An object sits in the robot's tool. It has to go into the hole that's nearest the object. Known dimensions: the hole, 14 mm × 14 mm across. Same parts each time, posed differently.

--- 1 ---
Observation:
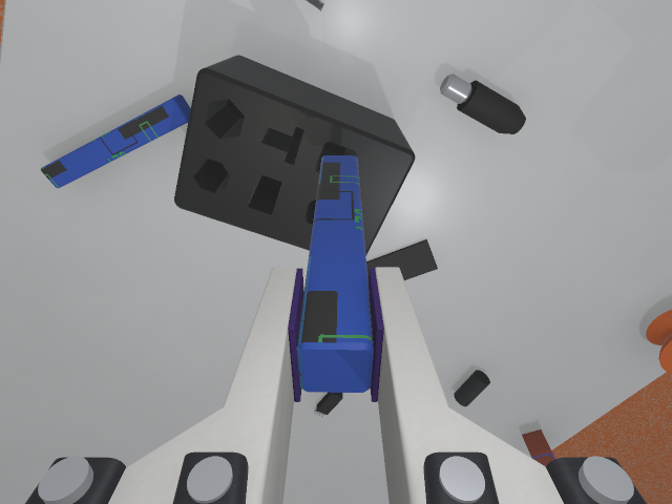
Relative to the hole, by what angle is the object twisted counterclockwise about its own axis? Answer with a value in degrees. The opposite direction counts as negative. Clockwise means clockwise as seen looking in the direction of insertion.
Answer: +21
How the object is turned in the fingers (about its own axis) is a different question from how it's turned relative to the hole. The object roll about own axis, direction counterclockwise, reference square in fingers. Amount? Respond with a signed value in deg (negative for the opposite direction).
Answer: 0
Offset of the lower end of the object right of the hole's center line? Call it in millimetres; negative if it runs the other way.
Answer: +1

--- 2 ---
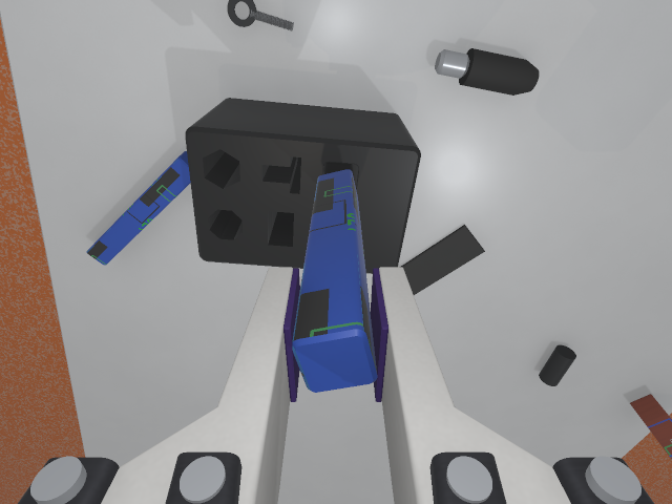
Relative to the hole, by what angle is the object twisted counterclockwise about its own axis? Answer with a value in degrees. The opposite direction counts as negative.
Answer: +19
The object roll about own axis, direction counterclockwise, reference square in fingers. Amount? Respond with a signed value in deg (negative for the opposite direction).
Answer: +14
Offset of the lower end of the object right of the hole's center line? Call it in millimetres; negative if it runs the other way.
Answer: -1

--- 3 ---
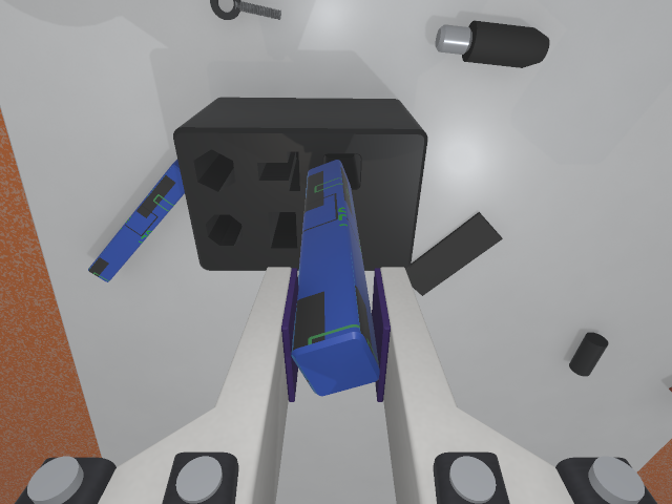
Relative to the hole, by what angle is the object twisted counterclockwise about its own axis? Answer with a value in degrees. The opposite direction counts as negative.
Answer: +21
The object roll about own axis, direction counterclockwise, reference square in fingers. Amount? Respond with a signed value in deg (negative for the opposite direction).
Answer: +21
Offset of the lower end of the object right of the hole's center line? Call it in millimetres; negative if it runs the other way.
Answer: -5

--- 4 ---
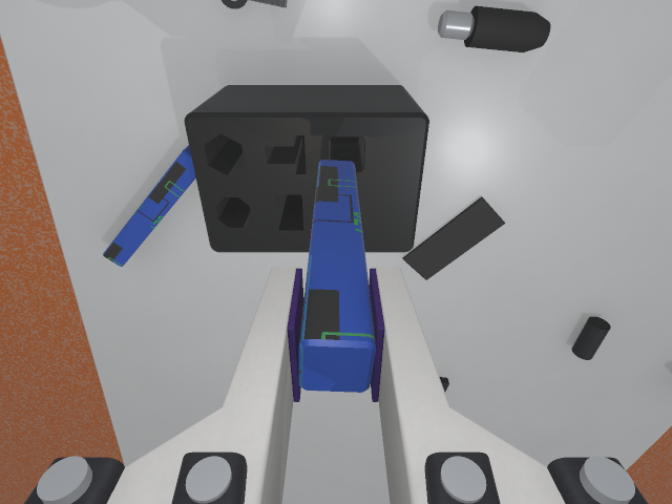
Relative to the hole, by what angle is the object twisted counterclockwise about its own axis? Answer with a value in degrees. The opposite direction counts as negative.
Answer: -3
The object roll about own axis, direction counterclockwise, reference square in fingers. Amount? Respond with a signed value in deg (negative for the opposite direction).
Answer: -3
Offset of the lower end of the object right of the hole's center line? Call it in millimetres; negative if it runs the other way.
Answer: -4
